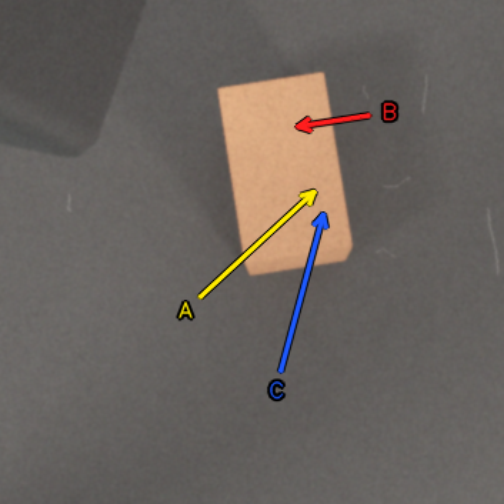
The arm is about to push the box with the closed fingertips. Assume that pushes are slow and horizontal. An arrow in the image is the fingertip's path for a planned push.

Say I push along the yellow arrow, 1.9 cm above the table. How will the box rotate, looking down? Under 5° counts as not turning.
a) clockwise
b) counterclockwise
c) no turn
b
